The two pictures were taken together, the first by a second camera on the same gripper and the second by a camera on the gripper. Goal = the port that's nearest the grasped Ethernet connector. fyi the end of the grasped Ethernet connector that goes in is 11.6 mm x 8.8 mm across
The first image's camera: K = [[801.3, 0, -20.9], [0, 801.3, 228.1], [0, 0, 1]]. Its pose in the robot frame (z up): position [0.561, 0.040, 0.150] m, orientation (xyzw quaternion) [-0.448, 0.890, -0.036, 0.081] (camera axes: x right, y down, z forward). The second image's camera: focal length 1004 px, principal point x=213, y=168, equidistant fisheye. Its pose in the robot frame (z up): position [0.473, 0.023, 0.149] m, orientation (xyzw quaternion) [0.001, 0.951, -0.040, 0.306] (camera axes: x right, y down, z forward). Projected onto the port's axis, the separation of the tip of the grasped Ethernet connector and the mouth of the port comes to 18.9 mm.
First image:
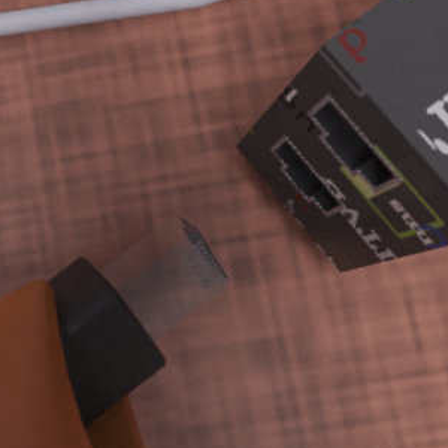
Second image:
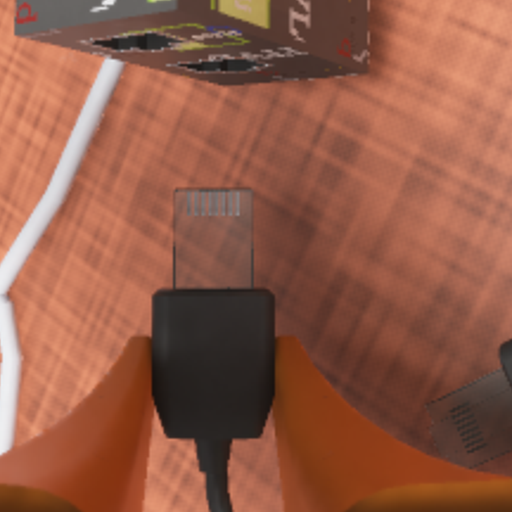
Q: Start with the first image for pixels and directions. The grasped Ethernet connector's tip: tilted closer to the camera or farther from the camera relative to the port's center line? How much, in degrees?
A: closer, 1°

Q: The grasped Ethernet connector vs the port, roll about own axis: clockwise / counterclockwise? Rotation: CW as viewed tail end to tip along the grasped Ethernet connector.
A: clockwise
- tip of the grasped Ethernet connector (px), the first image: x=203, y=247
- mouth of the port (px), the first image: x=306, y=177
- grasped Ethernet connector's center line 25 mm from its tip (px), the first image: x=72, y=348
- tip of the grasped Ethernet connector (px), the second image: x=213, y=189
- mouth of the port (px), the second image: x=220, y=65
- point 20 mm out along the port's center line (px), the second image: x=217, y=197
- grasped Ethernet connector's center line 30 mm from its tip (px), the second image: x=213, y=389
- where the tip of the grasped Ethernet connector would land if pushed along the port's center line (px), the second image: x=216, y=65
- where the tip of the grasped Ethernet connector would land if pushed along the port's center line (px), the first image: x=303, y=173
